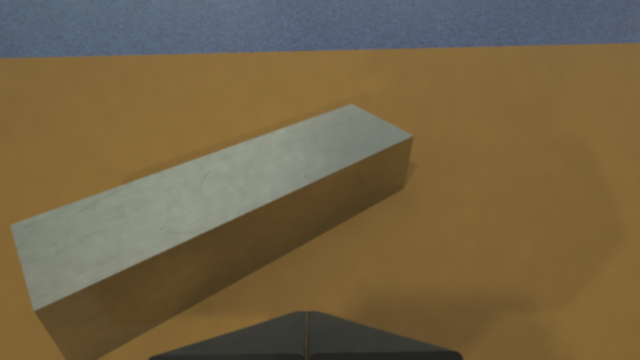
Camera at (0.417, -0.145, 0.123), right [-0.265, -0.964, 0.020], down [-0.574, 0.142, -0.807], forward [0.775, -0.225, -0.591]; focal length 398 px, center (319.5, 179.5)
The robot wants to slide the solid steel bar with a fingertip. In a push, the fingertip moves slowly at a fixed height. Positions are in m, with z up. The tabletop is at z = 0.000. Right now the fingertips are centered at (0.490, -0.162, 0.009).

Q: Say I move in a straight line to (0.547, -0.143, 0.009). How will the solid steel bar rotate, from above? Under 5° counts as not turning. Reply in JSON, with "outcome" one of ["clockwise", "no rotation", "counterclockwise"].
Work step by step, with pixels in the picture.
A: The push goes from (306, 328) to (228, 223).
In the picture, it goes mostly up.
The center of mass is at (249, 202). Projected to the push's height, it's at (250, 214).
The push's line passes left of the center of mass.
Pushing up, left of the center of mass, turns it clockwise.
Answer: {"outcome": "clockwise"}
